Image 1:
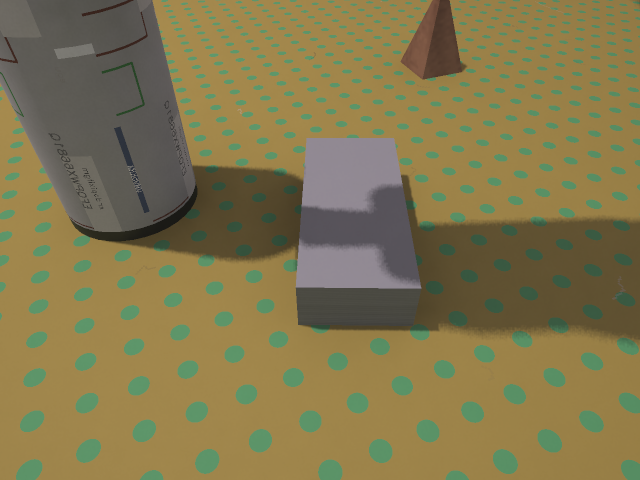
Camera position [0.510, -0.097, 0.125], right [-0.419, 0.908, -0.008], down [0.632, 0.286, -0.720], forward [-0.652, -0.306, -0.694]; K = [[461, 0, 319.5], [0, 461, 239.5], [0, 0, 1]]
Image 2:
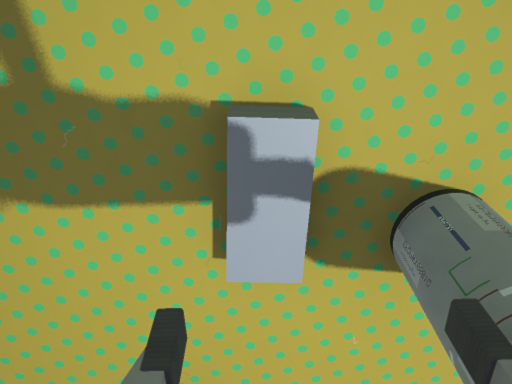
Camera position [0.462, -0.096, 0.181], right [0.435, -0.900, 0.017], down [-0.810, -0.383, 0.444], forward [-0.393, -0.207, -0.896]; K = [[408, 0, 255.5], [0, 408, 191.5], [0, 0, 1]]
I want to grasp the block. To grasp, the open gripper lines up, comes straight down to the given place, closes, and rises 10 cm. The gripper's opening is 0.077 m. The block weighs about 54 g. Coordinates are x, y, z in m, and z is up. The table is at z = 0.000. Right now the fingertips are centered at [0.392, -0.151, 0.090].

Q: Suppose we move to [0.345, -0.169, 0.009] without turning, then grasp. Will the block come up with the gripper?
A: No

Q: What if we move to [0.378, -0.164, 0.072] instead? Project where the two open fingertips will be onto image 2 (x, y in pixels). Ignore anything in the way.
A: [210, 324] and [427, 317]

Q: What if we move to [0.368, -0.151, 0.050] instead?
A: [176, 293] and [366, 286]
